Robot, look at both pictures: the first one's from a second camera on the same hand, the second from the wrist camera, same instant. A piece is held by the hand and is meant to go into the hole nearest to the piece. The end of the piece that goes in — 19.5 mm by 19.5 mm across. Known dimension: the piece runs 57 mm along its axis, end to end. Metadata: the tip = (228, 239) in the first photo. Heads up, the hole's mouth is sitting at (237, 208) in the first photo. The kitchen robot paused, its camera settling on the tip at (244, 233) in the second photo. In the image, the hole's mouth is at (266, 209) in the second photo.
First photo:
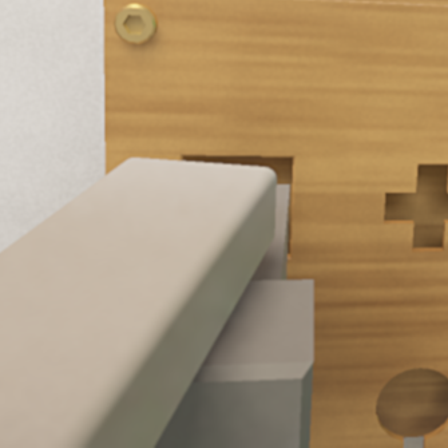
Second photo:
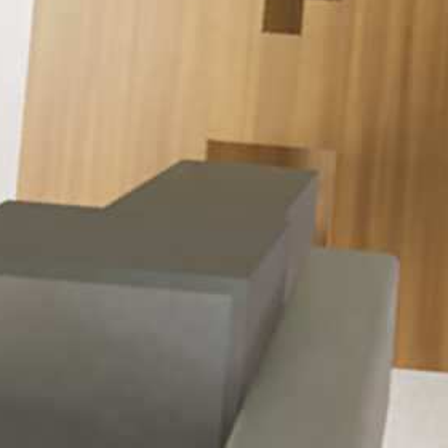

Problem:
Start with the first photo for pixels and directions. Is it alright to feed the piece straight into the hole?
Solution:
Yes. It's lined up and straight, so push it straight in.
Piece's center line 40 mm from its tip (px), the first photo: (189, 390)
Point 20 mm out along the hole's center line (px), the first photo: (224, 257)
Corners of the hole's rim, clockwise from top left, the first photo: (181, 156), (293, 157), (289, 257), (180, 258)
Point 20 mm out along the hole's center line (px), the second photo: (231, 247)
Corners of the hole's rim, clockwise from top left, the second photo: (209, 140), (334, 151), (324, 277), (198, 267)
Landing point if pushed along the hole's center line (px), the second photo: (266, 209)
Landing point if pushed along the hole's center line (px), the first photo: (236, 208)
